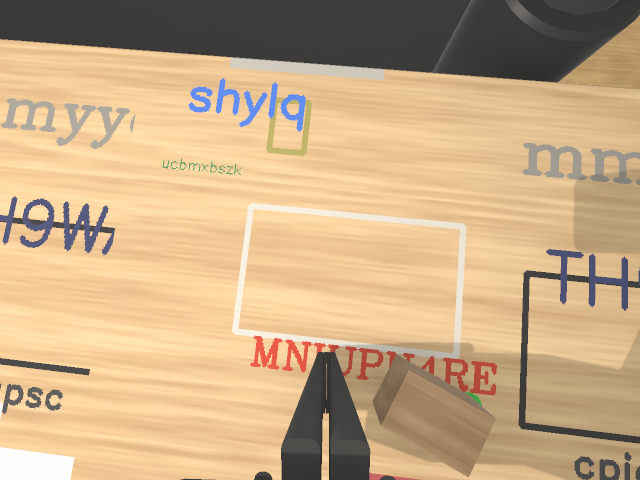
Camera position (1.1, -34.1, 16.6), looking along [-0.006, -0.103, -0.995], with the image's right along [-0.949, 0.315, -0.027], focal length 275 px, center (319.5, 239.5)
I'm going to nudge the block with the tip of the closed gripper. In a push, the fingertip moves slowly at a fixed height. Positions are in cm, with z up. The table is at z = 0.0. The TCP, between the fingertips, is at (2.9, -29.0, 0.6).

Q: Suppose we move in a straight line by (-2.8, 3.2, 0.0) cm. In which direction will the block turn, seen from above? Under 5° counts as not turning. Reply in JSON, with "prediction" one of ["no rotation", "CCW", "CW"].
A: {"prediction": "CCW"}

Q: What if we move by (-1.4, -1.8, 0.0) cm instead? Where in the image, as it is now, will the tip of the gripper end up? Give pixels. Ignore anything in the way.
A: (339, 326)

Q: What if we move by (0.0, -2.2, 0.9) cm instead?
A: (313, 331)
